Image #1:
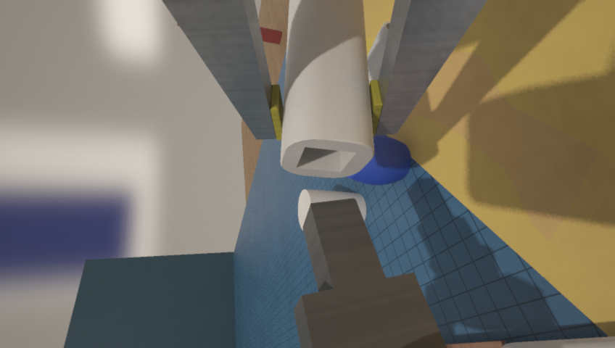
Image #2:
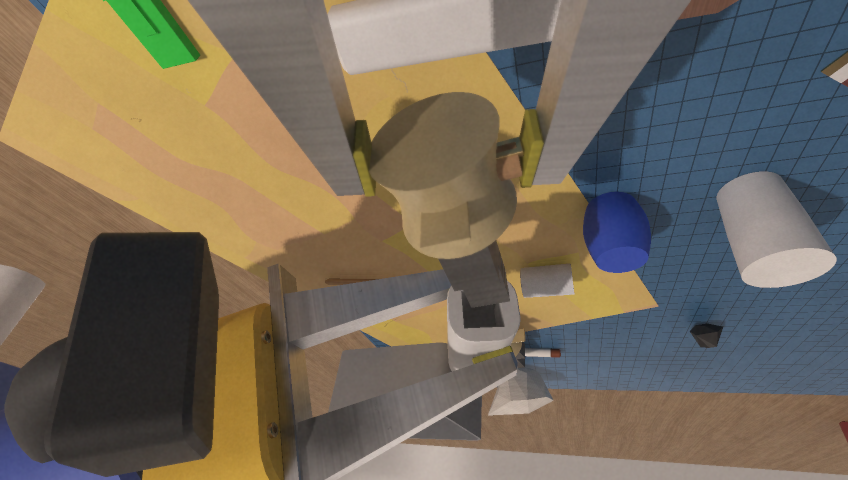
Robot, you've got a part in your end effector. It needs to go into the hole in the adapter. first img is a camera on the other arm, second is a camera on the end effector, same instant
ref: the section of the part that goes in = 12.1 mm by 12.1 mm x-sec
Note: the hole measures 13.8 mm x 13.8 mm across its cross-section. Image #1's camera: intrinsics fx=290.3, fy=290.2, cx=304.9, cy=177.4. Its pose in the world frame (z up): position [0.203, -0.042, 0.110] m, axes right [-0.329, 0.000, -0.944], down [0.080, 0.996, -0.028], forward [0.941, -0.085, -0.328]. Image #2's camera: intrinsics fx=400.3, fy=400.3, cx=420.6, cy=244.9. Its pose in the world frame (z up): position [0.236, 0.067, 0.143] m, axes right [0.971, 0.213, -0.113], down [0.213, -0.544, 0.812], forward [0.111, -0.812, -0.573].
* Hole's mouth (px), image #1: [324, 160]
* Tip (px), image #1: [327, 212]
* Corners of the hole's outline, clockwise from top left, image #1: [304, 147], [356, 152], [340, 172], [296, 167]
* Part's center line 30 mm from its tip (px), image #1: [366, 336]
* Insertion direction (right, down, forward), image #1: [0.02, -0.93, 0.36]
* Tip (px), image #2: [489, 289]
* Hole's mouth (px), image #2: [482, 308]
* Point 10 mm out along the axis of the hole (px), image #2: [484, 297]
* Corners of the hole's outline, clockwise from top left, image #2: [461, 290], [499, 289], [504, 326], [463, 328]
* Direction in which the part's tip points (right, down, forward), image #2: [0.33, 0.62, 0.71]
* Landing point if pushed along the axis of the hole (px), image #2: [485, 305]
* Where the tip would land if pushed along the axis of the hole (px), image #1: [327, 162]

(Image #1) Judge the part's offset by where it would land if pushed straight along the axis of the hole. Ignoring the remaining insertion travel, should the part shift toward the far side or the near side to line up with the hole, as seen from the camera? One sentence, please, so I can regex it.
It should shift toward the near side.

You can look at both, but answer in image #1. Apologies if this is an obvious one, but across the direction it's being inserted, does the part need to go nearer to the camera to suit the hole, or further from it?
nearer

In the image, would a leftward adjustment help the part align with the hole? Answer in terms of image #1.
Yes

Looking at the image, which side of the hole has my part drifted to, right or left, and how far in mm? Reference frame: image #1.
Right, 1 mm

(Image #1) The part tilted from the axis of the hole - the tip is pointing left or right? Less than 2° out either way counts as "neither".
Left

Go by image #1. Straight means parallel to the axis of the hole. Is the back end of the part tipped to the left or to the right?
right

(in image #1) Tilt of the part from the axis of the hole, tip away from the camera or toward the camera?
Away
